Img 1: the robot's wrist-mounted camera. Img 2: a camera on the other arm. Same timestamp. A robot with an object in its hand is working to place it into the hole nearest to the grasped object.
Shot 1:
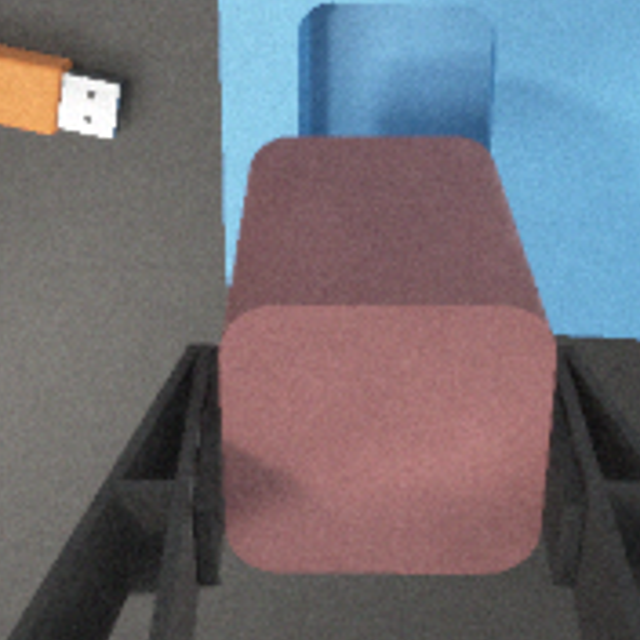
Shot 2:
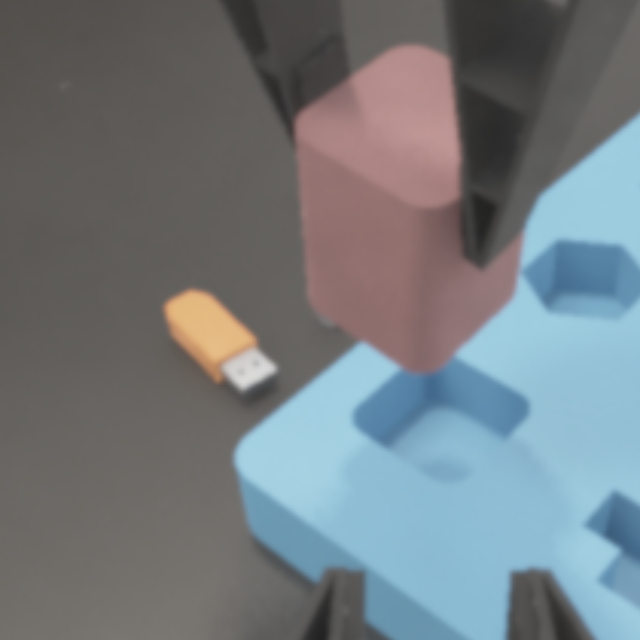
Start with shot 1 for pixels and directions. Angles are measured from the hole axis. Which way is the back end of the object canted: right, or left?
It's canted right.
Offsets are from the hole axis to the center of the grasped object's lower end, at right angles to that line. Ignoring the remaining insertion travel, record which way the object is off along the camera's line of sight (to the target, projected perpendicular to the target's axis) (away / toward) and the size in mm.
Away, 9 mm
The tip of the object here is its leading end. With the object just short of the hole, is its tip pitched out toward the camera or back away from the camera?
Out toward the camera
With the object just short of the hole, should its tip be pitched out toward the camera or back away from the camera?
Back away from the camera
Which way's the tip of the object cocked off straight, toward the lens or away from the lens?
Toward
